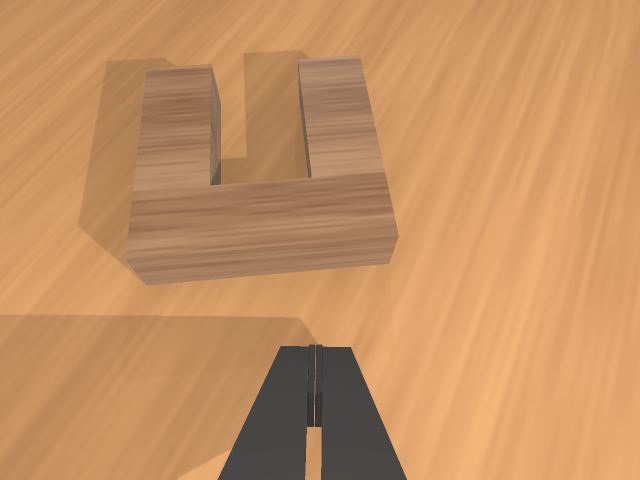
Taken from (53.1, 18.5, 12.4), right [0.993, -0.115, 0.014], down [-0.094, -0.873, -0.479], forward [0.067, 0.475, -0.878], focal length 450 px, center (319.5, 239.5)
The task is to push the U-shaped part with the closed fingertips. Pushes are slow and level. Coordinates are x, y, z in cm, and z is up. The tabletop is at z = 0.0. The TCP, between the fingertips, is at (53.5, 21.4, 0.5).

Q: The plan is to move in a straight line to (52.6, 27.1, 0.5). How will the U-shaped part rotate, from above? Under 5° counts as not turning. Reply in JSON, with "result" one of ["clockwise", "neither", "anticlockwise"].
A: {"result": "neither"}

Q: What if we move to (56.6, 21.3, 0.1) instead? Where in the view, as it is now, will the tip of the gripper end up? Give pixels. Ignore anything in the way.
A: (429, 356)
